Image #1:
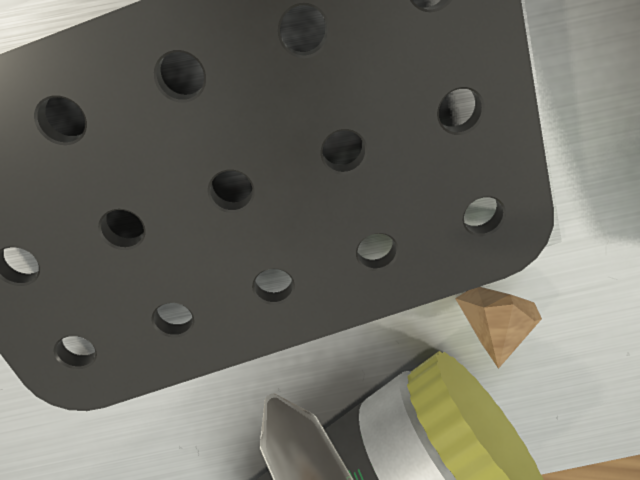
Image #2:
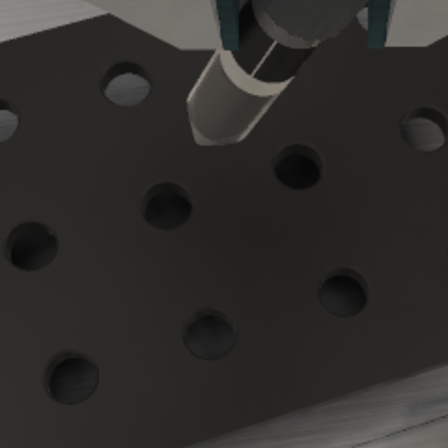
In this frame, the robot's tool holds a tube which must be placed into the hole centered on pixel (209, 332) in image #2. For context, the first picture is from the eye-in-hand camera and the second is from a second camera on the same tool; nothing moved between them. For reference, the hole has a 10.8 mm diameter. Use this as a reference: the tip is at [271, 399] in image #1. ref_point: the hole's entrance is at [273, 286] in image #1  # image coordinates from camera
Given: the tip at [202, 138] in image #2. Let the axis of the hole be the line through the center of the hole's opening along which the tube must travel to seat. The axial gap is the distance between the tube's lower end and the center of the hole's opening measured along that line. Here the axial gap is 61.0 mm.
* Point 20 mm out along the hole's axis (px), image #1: [273, 329]
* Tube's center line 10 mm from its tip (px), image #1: [292, 440]
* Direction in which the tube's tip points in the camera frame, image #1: [-0.40, -0.41, 0.82]
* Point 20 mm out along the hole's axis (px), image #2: [207, 306]
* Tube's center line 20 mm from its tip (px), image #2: [246, 74]
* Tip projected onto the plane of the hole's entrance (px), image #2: [210, 266]
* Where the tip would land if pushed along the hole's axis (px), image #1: [271, 239]
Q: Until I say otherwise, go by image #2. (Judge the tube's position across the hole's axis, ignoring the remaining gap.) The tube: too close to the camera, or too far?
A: Too far
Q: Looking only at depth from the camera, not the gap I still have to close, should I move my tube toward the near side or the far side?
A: Toward the near side.
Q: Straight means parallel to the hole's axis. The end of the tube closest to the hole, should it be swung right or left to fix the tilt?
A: It should be swung right.
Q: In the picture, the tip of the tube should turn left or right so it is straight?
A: right
